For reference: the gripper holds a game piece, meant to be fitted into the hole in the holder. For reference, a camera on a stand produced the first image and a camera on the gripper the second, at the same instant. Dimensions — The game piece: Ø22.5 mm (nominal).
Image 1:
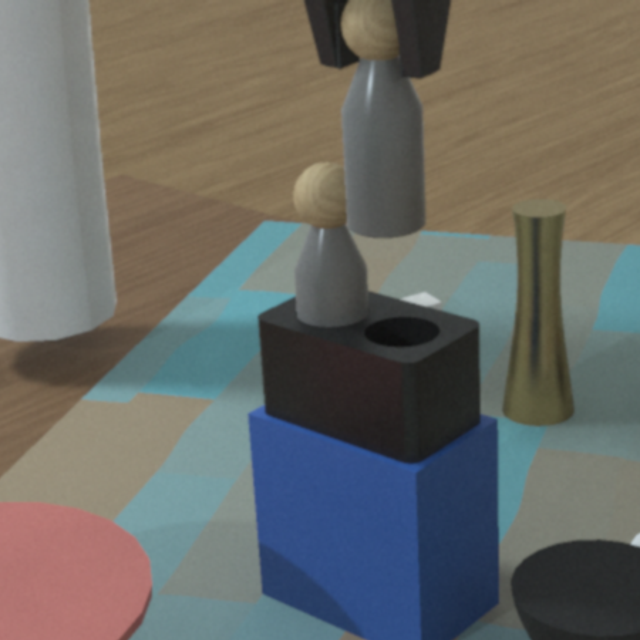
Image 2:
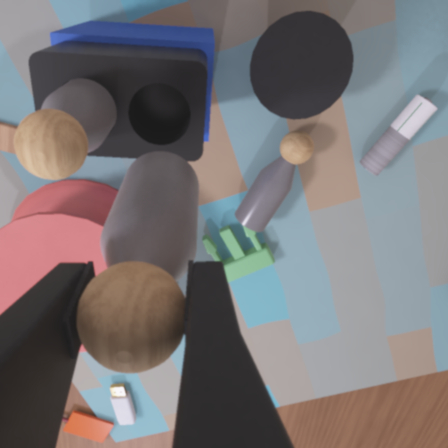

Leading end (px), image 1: (386, 224)
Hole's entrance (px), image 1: (402, 331)
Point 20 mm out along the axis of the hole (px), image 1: (399, 270)
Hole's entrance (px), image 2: (159, 115)
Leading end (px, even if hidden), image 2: (162, 186)
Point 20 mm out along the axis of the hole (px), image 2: (153, 131)
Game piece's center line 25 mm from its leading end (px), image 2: (152, 227)
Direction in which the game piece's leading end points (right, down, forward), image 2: [0.00, -0.50, 0.87]
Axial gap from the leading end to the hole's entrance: 39 mm
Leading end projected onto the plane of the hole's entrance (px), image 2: (171, 144)
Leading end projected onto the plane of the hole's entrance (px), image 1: (391, 347)

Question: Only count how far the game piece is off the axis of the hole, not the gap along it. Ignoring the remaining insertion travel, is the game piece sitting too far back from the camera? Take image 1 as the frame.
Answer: No.

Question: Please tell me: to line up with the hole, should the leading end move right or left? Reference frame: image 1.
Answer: Right

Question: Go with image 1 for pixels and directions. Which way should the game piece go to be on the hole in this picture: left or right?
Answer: right

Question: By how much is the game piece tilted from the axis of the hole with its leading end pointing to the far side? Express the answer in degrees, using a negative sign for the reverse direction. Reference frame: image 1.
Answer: 0
